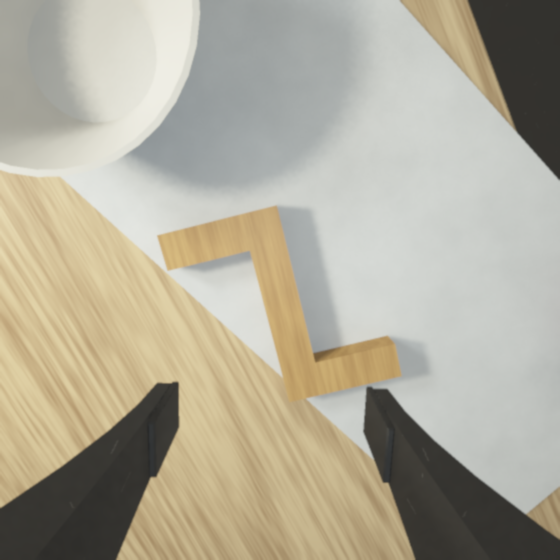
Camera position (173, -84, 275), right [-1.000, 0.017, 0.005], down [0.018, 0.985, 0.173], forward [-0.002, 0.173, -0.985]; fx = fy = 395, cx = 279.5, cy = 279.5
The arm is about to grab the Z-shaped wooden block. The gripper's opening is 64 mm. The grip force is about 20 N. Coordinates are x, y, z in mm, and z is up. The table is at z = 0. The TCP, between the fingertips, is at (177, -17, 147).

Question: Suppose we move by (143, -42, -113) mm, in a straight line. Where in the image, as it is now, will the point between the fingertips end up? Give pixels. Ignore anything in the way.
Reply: (38, 255)

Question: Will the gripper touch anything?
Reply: No.

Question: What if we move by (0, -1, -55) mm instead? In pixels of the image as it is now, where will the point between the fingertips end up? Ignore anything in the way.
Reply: (274, 347)

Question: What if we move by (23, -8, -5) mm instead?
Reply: (208, 380)

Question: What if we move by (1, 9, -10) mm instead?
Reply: (270, 414)

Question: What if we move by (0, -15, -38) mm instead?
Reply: (272, 333)

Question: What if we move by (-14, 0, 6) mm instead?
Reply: (314, 415)

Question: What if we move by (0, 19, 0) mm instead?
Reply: (273, 455)

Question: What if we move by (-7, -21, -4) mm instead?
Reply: (291, 343)

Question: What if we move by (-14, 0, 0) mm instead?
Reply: (312, 405)
